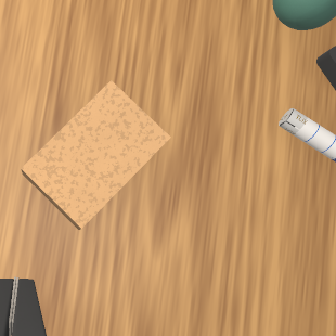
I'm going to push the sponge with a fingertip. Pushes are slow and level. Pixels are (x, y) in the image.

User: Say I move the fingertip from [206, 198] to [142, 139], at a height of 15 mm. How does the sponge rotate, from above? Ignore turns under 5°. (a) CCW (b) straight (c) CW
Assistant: a
